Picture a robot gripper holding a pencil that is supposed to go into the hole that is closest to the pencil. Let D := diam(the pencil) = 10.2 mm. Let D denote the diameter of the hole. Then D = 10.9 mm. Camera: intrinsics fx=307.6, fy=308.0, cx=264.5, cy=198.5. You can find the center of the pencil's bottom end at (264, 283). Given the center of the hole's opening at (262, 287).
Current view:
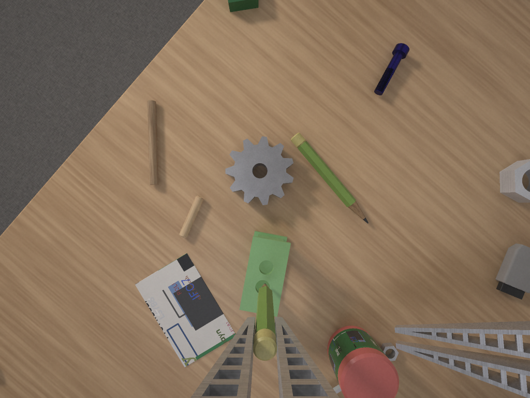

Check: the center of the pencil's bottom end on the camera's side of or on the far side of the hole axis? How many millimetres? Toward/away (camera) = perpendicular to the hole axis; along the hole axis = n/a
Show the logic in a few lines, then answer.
Leading end at (264, 283), hole at (262, 287)
Gap along the axis ≈ 3.5 mm
Pushed straight in, it lands at (264, 282)
Its miss has a component of 4.6 px towards the camera
Scale that way ≈ 1.33 px/mm
Offset = 4.6 / 1.33 = 3.5 mm
So: camera's side, 3.5 mm
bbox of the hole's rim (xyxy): [255, 280, 269, 294]
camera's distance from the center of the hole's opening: 24.2 cm
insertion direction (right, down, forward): [0.00, 0.00, 1.00]
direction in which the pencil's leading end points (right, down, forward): [0.00, 0.00, 1.00]
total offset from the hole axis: 3.9 mm
